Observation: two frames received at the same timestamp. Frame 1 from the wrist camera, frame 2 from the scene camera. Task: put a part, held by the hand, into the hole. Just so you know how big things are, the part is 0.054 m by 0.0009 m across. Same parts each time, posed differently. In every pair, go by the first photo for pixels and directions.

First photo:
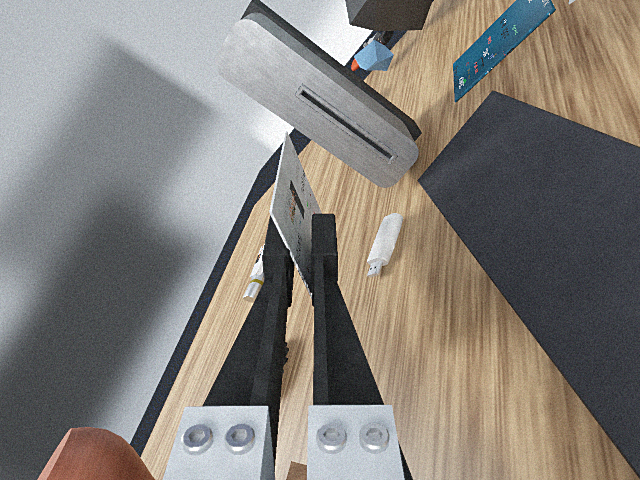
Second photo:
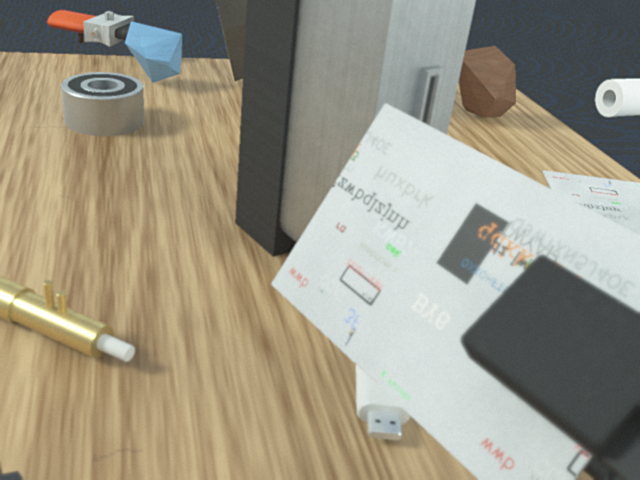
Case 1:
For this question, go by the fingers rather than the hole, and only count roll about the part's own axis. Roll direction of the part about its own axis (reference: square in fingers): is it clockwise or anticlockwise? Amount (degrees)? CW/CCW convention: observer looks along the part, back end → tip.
20° anticlockwise

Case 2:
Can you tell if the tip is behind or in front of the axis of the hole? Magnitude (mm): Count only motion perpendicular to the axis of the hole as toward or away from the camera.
25.3 mm behind
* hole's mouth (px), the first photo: (348, 126)
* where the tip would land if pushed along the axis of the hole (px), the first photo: (306, 177)

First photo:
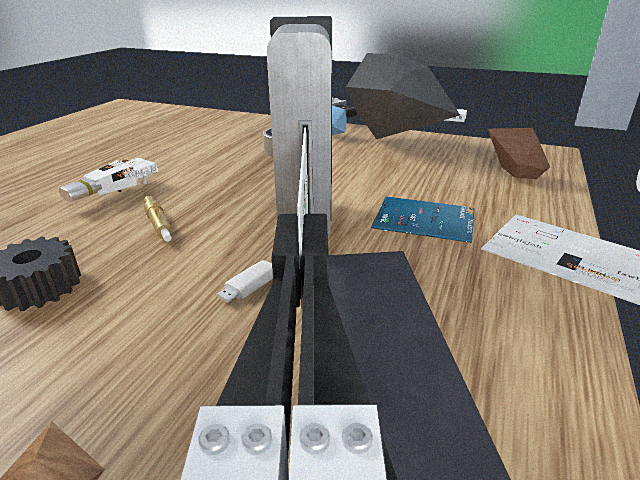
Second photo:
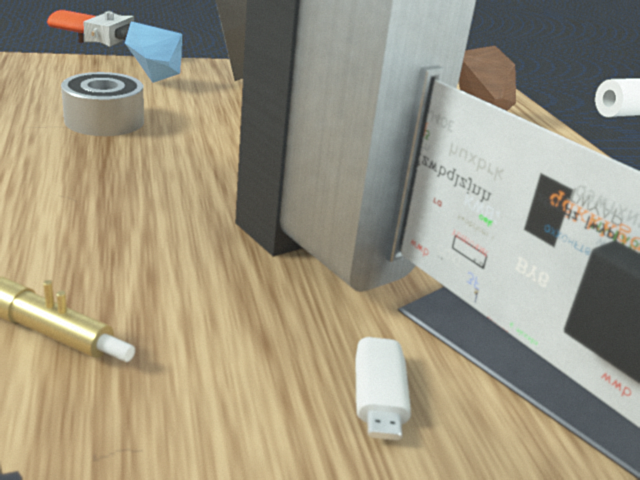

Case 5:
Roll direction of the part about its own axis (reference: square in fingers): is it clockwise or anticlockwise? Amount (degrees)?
0°

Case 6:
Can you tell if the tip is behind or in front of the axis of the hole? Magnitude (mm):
0.0 mm
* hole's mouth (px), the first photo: (306, 178)
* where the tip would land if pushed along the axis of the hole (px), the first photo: (306, 178)
